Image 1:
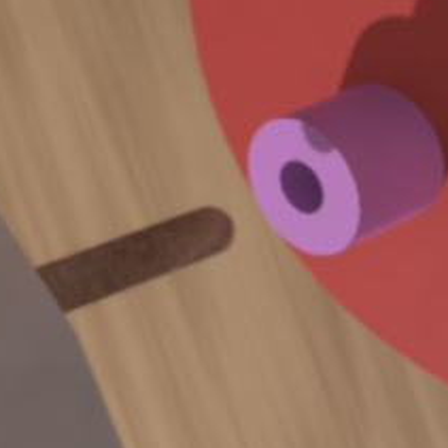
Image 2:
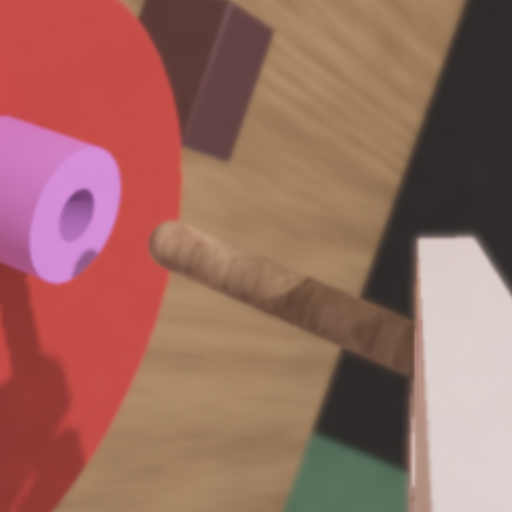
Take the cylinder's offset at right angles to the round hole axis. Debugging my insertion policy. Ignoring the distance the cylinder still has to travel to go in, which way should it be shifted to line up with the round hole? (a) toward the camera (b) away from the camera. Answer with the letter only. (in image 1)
a
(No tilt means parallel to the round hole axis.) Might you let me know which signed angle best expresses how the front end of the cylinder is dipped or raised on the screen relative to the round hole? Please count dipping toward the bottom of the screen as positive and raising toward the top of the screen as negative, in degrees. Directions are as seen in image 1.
+3°
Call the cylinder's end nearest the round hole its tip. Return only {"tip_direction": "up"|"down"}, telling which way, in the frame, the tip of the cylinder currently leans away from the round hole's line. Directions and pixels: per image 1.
{"tip_direction": "down"}
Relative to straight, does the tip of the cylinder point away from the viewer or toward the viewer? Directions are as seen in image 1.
away
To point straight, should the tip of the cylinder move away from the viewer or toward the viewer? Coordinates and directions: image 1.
toward
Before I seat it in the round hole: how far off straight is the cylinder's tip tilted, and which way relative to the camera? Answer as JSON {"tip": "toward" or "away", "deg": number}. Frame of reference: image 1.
{"tip": "away", "deg": 3}
